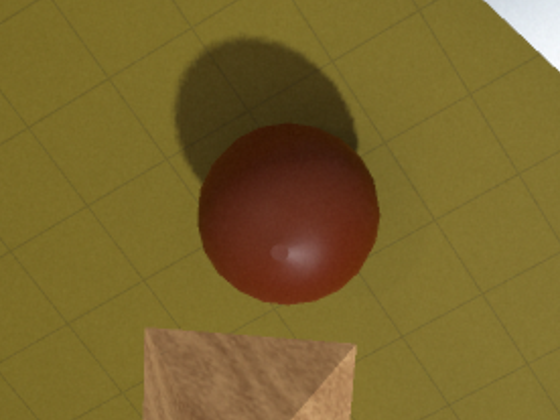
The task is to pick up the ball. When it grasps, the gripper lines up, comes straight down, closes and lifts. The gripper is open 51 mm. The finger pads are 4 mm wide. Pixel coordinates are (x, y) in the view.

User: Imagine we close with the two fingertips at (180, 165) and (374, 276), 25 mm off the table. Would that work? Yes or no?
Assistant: Yes
